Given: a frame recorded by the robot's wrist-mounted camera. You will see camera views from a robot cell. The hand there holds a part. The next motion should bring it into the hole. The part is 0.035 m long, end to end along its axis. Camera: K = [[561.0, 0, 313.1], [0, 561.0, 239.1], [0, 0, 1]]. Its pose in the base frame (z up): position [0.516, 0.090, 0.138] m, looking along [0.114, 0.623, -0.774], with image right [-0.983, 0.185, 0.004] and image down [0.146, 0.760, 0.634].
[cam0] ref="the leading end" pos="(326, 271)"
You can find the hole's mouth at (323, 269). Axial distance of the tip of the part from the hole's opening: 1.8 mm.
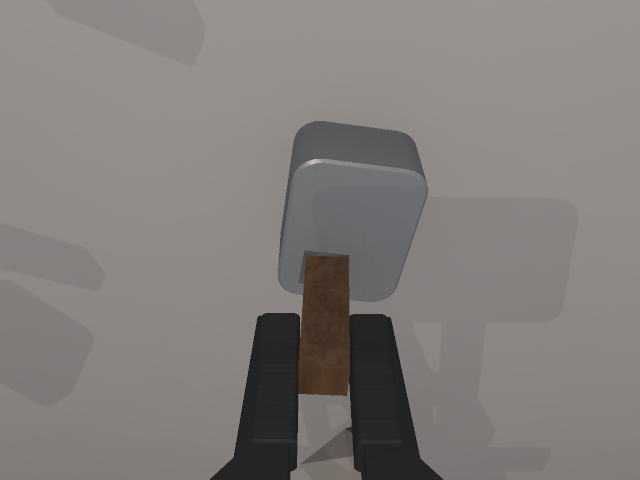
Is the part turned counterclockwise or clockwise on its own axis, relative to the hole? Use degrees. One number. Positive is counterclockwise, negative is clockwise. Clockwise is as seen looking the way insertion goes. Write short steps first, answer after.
Across its leading end, its midline runs from (305, 270) to (347, 271)
Matched to the hole, that would run from (305, 268) to (347, 273)
So it's rolled about 8° counterclockwise
Answer: +8
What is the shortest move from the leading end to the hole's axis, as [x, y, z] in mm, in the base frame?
[1.0, 1.0, 0.0]
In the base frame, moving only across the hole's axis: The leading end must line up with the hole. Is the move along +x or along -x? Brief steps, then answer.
Move right ≈ -0.9 mm, along [-0.99, 0.15, 0.00]
Move farther from the camera ≈ 1.1 mm, along [0.15, 0.99, 0.00]
x: -0.9 × -0.99 + 1.1 × 0.15 = 1.1 mm
Answer: +x
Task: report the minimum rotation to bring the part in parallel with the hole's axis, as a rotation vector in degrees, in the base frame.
[4, -3, 0]
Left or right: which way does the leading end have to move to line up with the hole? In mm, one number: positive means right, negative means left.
-0.9
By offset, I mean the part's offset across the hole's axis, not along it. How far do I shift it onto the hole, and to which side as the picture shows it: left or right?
0.9 mm to the left
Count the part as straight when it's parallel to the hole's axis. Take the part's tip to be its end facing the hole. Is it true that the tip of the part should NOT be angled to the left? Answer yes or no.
no
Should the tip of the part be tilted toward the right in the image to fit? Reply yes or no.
no
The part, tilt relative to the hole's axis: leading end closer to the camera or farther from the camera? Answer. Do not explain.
Closer
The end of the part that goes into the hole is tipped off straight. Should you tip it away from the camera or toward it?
away
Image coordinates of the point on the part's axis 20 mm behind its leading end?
(325, 328)
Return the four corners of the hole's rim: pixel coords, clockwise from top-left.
(304, 250), (349, 255), (341, 288), (298, 283)
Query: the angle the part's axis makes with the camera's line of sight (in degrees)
47
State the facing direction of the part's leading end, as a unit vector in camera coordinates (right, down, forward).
[0.04, -0.69, 0.72]
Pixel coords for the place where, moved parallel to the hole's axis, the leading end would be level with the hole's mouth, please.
(326, 266)
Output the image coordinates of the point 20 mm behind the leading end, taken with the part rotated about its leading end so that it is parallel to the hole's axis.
(328, 324)
